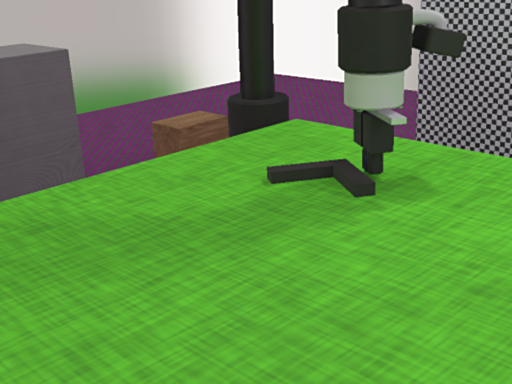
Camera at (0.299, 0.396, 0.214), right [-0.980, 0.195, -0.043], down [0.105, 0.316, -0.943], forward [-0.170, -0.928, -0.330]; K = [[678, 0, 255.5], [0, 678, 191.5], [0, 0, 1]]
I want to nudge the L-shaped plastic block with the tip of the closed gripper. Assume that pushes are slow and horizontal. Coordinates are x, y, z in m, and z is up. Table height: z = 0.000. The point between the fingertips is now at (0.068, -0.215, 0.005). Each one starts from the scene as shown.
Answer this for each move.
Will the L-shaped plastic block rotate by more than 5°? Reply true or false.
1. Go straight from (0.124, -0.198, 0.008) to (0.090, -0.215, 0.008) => true
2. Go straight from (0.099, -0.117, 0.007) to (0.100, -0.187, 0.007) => true
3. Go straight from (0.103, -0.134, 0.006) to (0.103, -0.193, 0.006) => true
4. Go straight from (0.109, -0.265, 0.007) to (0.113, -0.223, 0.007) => false
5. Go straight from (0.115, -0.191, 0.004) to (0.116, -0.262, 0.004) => false
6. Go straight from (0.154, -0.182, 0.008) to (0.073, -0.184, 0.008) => true
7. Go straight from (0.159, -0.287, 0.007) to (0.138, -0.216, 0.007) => true
